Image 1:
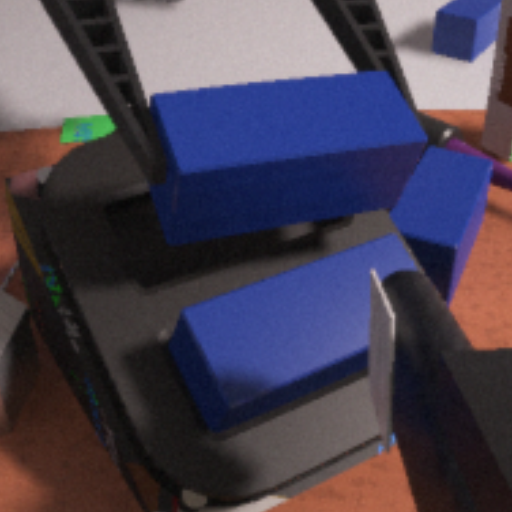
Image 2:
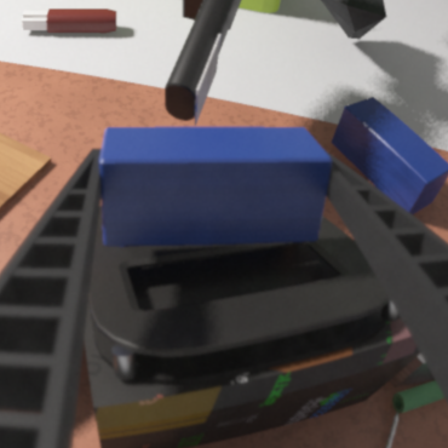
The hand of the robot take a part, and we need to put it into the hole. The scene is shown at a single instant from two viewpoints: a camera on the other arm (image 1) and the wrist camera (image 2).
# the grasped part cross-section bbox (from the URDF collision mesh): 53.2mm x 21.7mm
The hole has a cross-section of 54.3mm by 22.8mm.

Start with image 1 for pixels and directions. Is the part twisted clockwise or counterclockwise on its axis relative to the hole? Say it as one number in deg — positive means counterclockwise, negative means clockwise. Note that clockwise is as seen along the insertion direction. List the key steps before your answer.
Across its leading end, its midline runs from x=157, y=206 to x=376, y=173
Matched to the hole, that would run from x=164, y=223 to x=367, y=159
So it's rolled about 10° clockwise
Answer: -10

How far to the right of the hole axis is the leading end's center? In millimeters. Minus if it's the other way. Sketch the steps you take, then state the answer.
Leading end at x=272, y=188, hole at x=229, y=210
Gap along the axis ≈ 12.6 mm
Pushed straight in, it lands at x=258, y=218
Its miss has a component of 30.2 px right
Scale that way ≈ 4.32 px/mm
Offset = 30.2 / 4.32 = 7.0 mm
Answer: 7.0

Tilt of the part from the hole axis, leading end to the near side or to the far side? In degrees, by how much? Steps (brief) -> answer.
Leading end at x=272, y=188
20 mm back along its center line: x=290, y=123
If it were straight, that would be at x=298, y=132
The difference has a component of 5.7 px to the far side
At about 3.7 px/mm, that's 5.7 / 3.7 = 1.5 mm
Its rear end leans asin(1.5 / 20) = 4° that way, so its leading end points to the near side
Answer: 4° to the near side

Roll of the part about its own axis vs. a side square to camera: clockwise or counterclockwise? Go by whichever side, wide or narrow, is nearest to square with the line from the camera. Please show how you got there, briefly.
Across its leading end, its midline runs from x=157, y=206 to x=376, y=173
Square to the camera, that would run from x=158, y=157 to x=385, y=220
So it's rolled about 31° counterclockwise
Answer: Counterclockwise

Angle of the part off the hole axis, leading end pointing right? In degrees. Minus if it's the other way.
6

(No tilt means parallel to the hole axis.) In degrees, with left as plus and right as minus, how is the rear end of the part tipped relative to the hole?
+6°

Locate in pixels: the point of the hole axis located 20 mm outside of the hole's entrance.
x=249, y=159

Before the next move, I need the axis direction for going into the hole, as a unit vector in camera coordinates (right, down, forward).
[-0.28, 0.46, 0.84]

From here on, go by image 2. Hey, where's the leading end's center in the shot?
x=208, y=222

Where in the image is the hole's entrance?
x=233, y=269

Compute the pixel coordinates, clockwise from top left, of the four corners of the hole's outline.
x=125, y=264, x=304, y=237, x=343, y=272, x=139, y=308

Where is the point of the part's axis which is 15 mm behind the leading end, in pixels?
x=212, y=170

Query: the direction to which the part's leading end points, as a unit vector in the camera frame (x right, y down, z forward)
[0.00, 0.91, 0.42]

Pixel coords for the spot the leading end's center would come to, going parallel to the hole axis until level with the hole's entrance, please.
x=208, y=265

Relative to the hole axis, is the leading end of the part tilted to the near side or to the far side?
Far side

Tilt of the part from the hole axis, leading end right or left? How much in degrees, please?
3° left

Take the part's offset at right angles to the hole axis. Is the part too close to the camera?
No.

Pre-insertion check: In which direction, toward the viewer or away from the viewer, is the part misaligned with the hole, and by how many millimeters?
Away from the viewer, 2.2 mm
